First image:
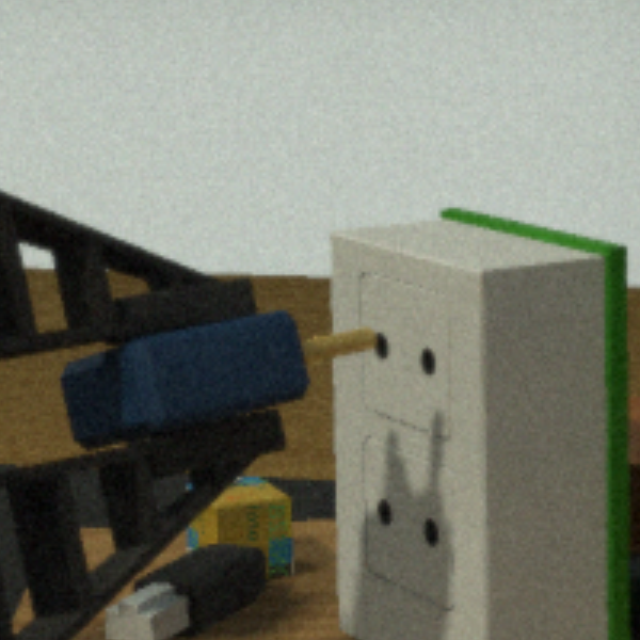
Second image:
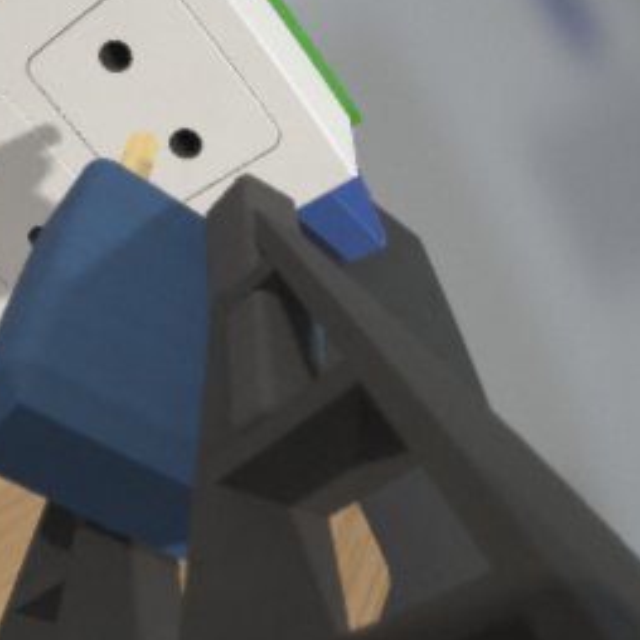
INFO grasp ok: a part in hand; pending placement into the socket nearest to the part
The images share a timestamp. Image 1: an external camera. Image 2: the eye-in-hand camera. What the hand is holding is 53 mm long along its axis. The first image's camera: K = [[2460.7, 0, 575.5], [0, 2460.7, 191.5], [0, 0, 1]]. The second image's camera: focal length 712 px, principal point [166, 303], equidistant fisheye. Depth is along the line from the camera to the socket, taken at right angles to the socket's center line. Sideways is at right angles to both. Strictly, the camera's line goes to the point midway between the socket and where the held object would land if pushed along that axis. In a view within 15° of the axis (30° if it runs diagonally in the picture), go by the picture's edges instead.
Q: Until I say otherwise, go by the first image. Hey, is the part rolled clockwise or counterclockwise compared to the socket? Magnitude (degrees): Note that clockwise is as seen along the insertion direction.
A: 17° counterclockwise
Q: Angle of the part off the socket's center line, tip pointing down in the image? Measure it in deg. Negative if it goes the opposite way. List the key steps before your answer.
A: Tip at [345, 345]
50 mm back along its center line: [117, 395]
If it were straight, that would be at [102, 377]
The difference has a component of 19.4 px down in the image
At about 5.52 px/mm, that's 19.4 / 5.52 = 3.5 mm
Its back end leans asin(3.5 / 50) = 4° that way, so its tip points up in the image
So: -4
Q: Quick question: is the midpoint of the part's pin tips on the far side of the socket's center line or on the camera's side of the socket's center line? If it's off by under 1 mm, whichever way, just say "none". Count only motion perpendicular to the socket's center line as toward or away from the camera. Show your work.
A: The first image: tip at [345, 345], socket at [404, 354]
The second image: tip at [199, 177], socket at [151, 100]
Let g be the gap along the axis, d the offset away from the first image's camera, and s the offset downward in the first image
s ≈ -3.2 mm
In the first image it looks 11.1 mm out along the axis: 0.88 g + 0.48 d = 11.1
In the second image it looks 11.6 mm across the axis (right is positive): -0.99 d - 0.16 s = 11.6
Solving: g = 18.7 mm, d = -11.2 mm
So: Camera's side
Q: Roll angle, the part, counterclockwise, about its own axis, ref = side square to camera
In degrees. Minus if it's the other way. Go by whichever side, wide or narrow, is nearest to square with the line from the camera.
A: 2
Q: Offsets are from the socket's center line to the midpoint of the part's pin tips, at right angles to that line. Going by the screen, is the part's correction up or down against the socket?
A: The correction is down on the screen.
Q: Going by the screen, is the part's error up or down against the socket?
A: The error is up on the screen.
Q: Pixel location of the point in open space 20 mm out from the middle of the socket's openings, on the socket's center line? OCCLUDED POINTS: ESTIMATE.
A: [315, 366]
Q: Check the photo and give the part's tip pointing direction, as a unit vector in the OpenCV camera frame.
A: [0.76, -0.14, 0.63]
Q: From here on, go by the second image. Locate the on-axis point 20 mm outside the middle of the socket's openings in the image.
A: [123, 147]
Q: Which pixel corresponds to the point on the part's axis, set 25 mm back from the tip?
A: [176, 292]
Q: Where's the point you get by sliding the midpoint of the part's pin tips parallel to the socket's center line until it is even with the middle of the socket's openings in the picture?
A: [214, 130]
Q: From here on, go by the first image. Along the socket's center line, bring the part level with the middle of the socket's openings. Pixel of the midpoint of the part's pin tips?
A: [429, 334]
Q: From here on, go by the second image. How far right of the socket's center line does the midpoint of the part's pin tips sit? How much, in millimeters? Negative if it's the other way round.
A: 11.6
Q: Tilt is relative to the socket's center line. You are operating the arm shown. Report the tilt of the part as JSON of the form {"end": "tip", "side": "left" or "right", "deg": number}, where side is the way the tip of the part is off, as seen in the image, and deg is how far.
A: {"end": "tip", "side": "left", "deg": 4}
